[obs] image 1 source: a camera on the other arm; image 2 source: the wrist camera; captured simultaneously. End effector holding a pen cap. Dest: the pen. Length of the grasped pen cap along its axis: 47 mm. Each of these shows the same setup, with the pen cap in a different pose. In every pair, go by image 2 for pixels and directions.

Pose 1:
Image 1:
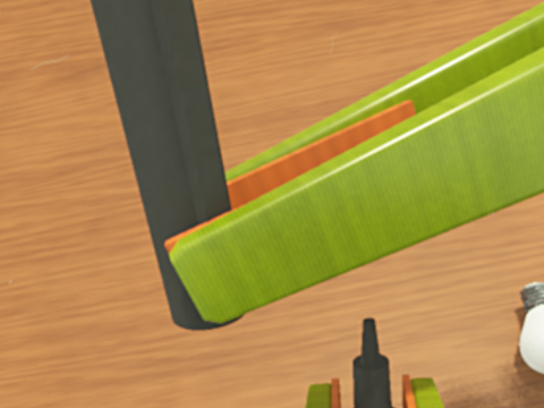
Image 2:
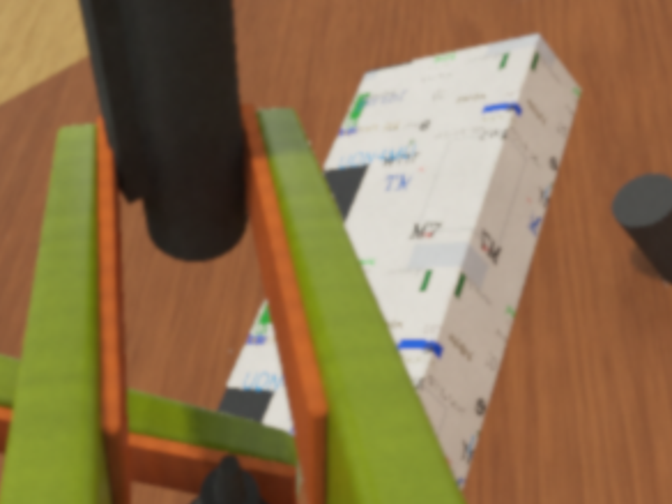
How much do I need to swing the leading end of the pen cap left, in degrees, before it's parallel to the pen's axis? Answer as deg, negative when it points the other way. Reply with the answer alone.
3
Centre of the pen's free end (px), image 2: (229, 464)
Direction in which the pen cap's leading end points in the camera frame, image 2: [0.11, 0.72, 0.69]

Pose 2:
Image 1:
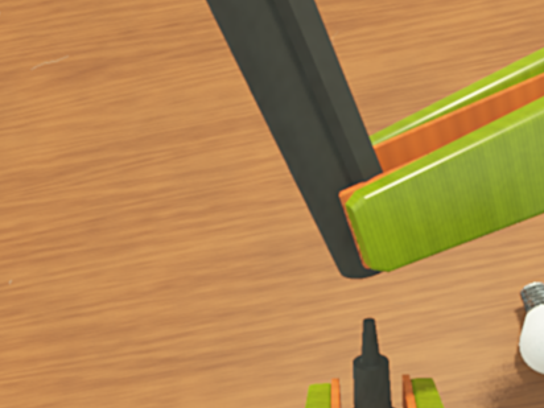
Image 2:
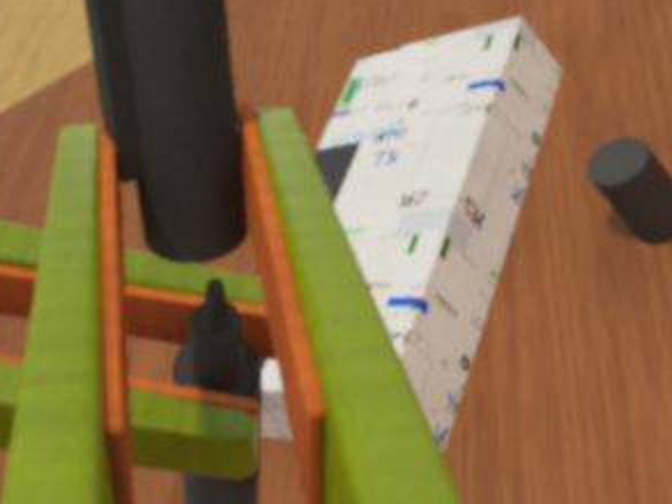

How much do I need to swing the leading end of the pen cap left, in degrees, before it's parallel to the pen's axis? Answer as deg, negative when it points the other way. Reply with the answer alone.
4
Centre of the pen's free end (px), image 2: (215, 286)
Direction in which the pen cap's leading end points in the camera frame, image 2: [0.13, 0.91, 0.39]
